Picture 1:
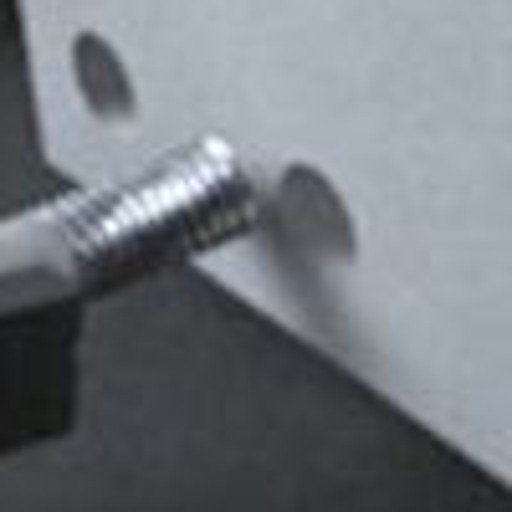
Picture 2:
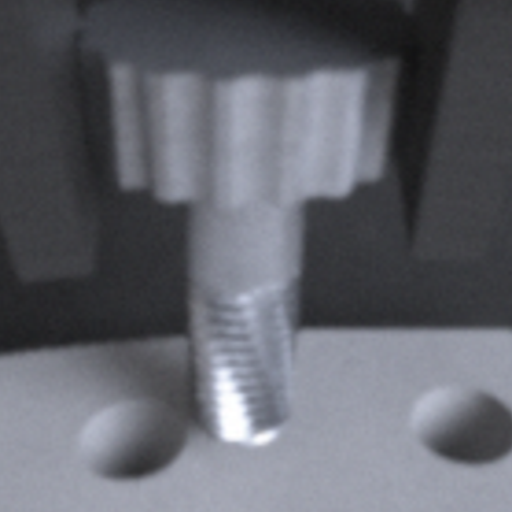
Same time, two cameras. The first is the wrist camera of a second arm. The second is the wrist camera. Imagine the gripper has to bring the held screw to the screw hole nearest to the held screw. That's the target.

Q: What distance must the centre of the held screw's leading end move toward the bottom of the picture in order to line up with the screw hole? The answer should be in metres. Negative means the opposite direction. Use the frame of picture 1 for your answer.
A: 0.005

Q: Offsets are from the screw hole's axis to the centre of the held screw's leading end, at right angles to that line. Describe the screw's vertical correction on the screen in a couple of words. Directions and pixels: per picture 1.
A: Move it down

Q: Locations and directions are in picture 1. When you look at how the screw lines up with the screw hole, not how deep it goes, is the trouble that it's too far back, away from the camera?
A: Yes

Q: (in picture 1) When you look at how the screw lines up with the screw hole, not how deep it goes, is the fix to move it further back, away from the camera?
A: No
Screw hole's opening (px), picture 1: [317, 220]
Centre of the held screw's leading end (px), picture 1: [227, 187]
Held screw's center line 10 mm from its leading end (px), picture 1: [112, 236]
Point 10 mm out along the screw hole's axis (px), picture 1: [205, 276]
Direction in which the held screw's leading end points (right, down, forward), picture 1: [0.75, -0.36, 0.55]
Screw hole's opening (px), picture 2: [133, 438]
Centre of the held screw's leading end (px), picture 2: [241, 412]
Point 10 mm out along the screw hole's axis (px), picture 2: [115, 346]
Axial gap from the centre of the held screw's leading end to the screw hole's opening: 0.001 m
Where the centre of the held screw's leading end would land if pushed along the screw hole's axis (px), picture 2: [242, 424]
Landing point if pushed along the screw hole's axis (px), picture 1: [243, 180]
